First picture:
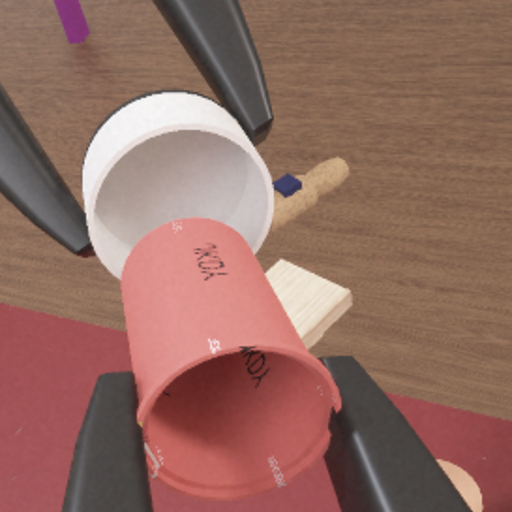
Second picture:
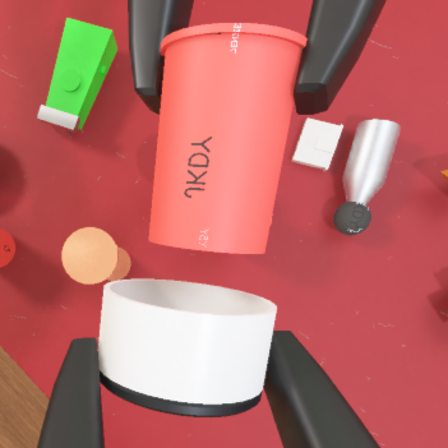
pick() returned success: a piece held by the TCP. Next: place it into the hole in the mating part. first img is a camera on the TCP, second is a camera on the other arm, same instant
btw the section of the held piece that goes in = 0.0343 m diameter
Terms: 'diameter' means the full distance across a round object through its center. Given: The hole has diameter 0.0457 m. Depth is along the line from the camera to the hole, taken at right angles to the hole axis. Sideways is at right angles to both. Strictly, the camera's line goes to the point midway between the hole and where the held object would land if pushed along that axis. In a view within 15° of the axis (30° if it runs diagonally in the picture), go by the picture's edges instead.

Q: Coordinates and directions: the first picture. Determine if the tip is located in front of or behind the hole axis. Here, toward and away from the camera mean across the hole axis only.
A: behind
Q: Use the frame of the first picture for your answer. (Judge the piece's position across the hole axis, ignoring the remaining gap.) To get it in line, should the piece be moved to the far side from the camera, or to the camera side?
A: To the camera side, 10 mm.
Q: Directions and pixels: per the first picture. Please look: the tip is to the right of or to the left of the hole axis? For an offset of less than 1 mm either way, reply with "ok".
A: left
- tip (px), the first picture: (188, 279)
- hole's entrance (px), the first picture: (181, 215)
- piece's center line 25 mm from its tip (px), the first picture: (207, 336)
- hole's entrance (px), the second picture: (187, 294)
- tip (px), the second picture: (205, 245)
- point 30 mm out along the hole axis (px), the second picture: (202, 189)
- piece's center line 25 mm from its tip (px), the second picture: (217, 160)
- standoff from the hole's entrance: 14 mm
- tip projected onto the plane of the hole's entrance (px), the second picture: (199, 290)
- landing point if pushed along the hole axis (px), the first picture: (179, 252)
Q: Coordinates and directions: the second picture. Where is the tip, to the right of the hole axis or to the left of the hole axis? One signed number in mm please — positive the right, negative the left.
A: +3
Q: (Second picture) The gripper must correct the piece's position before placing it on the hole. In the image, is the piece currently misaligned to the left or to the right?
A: To the right
